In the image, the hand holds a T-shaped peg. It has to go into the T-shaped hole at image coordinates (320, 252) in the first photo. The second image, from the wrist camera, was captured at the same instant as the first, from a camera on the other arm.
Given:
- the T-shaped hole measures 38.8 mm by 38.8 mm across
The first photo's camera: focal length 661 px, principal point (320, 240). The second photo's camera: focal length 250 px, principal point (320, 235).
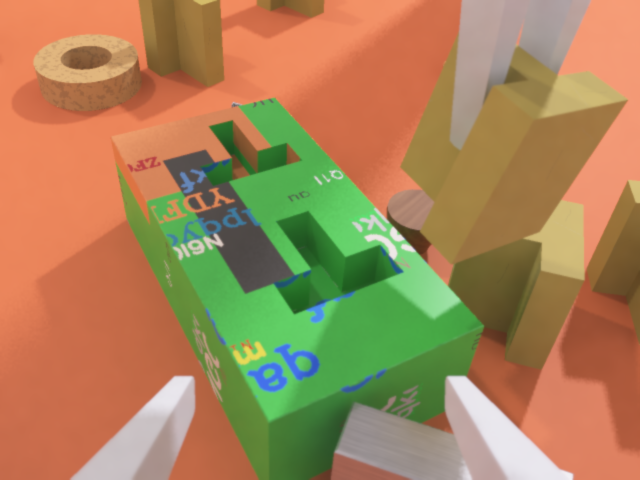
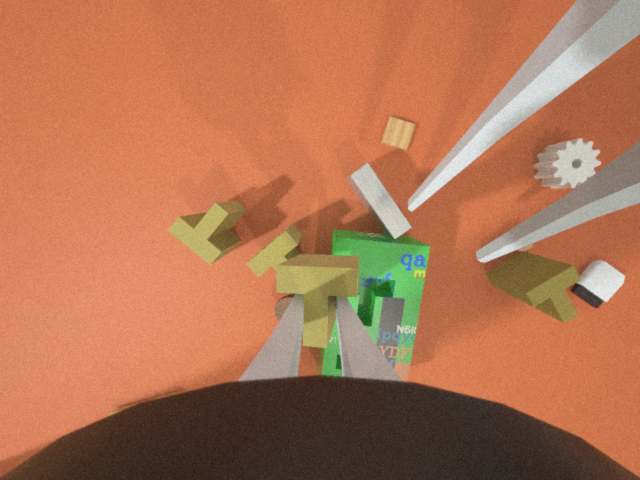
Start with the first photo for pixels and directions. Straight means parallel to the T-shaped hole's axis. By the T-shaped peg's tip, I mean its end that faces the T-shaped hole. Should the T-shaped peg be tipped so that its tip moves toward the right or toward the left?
Its tip should move toward the right.
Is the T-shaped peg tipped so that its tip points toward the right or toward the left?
Its tip points toward the left.
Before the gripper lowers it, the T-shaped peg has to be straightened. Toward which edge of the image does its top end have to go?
Left
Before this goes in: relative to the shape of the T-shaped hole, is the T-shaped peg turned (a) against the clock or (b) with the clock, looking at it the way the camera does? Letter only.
a
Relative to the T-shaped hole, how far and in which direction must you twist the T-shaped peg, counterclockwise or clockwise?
Twist it 5° clockwise.
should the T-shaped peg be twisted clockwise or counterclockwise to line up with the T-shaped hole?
clockwise
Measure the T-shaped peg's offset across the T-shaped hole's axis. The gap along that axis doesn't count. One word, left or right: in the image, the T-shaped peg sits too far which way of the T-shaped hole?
right
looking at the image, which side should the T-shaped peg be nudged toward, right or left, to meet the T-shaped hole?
left
